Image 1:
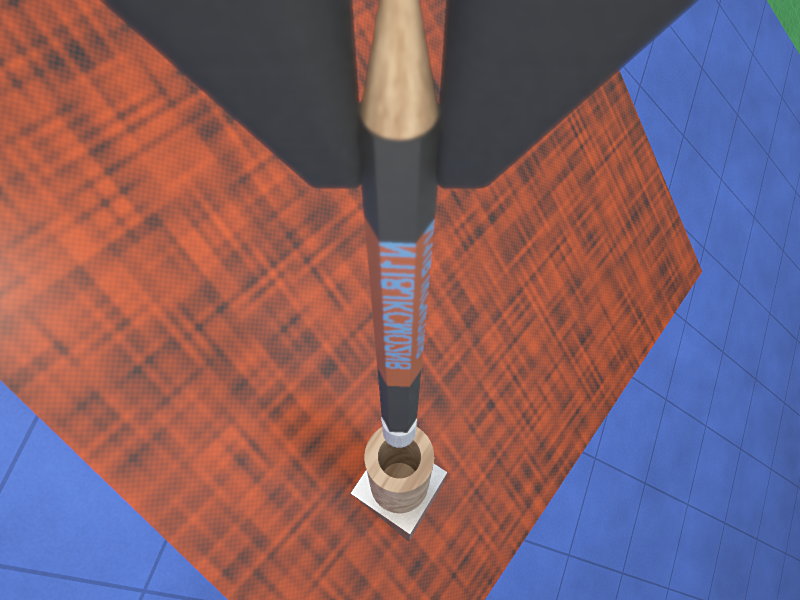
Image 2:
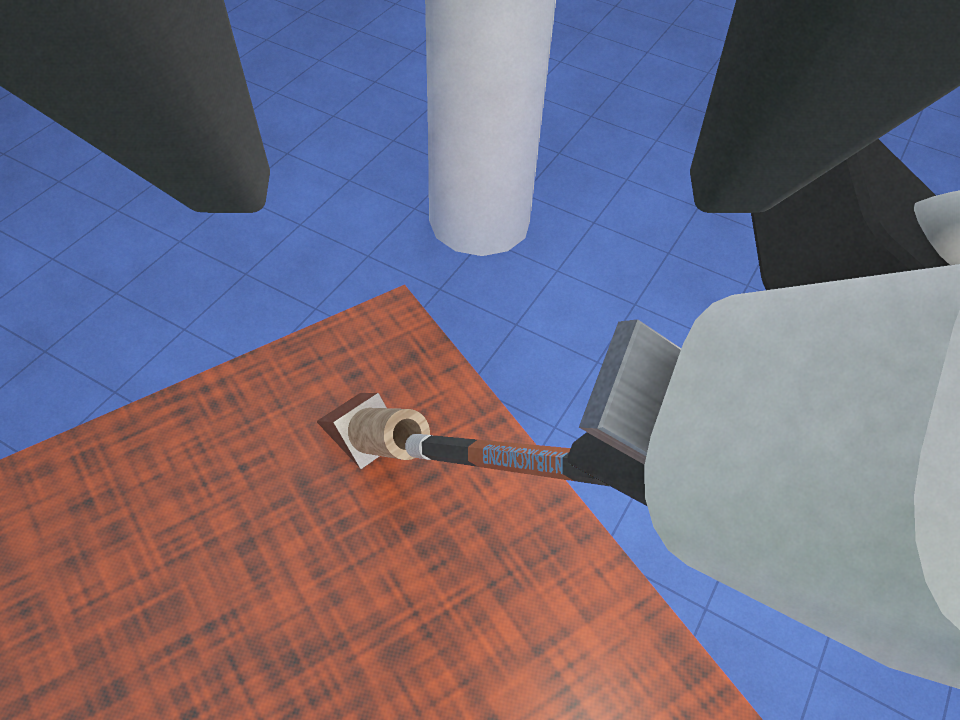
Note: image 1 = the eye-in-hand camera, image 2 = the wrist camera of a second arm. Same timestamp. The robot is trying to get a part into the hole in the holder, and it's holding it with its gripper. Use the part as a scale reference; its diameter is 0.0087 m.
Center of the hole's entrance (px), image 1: (399, 456)
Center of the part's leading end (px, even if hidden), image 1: (399, 432)
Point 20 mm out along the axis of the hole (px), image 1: (399, 437)
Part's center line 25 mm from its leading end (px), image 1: (399, 402)
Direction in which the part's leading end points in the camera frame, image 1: [0.00, 0.47, 0.88]
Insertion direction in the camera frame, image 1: [0.00, 0.47, 0.88]
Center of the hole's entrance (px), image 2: (407, 434)
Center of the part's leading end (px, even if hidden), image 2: (415, 445)
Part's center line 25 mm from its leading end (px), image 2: (446, 449)
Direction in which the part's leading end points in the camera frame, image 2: [-0.50, 0.04, 0.87]
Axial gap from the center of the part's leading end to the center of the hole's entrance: 10 mm
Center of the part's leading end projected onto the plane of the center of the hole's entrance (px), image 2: (403, 444)
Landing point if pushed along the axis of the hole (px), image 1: (399, 442)

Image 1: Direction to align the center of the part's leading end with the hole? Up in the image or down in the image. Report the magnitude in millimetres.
4 mm down

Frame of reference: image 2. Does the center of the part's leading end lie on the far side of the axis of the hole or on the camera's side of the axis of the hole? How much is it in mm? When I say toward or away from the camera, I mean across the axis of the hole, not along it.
1 mm to the camera's side

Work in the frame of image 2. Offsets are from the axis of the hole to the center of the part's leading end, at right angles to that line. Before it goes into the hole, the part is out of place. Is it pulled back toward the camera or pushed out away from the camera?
Pulled back
